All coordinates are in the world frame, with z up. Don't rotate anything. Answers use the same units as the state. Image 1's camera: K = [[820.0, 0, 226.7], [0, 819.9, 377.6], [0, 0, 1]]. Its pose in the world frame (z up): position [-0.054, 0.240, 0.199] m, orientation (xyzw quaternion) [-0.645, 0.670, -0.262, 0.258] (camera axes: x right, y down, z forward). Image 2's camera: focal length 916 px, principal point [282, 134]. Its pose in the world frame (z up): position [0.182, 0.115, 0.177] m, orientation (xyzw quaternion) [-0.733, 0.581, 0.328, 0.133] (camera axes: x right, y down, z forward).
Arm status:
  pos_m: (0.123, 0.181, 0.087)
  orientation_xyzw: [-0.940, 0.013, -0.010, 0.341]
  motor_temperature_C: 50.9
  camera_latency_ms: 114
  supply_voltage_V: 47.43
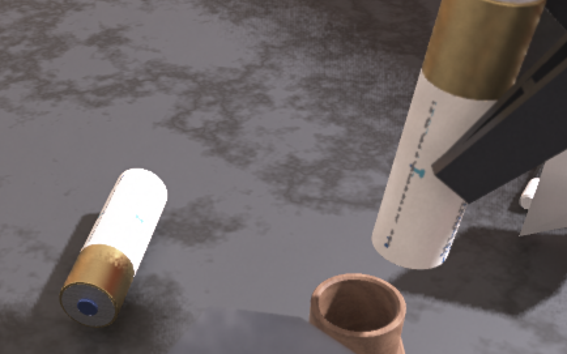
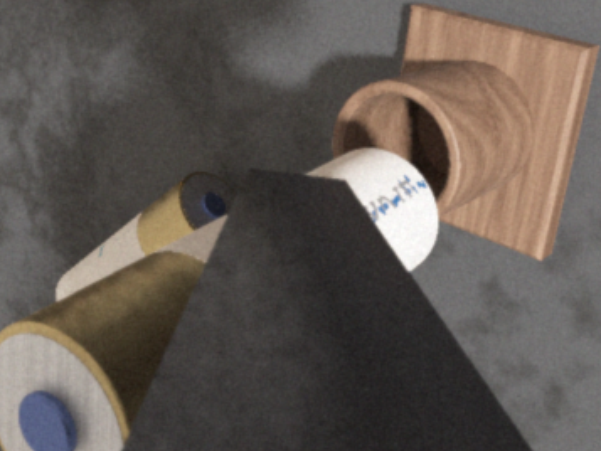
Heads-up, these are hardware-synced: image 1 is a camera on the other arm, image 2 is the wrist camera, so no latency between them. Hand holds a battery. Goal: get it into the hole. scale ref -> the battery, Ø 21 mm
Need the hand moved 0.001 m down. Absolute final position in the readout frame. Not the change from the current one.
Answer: (0.123, 0.181, 0.086)

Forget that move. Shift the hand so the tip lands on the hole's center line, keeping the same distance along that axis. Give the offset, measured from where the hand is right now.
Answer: (0.001, 0.012, 0.000)
